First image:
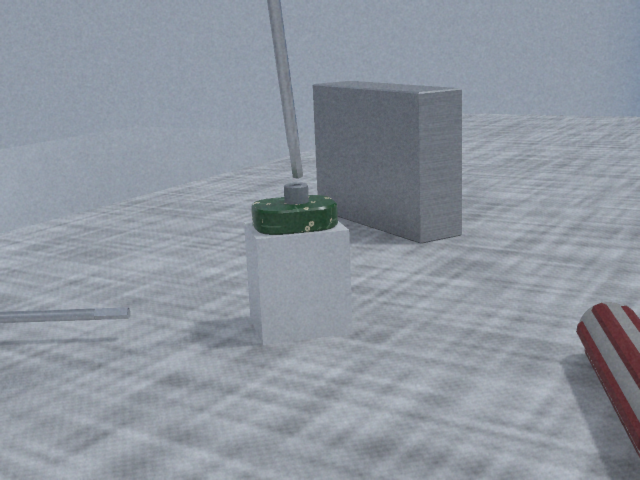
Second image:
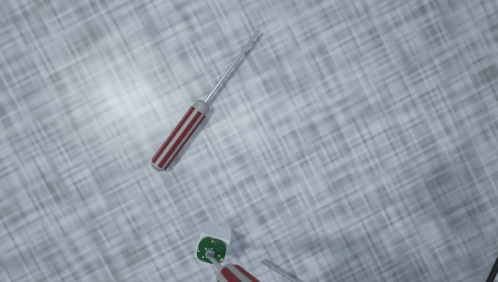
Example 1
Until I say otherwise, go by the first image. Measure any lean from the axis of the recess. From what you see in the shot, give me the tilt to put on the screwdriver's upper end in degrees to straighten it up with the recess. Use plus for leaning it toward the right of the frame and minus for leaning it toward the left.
4°
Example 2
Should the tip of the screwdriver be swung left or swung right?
It should be swung left.
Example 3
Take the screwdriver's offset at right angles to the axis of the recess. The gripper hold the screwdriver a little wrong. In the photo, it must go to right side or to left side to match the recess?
Left side
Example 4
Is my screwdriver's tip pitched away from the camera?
Yes.
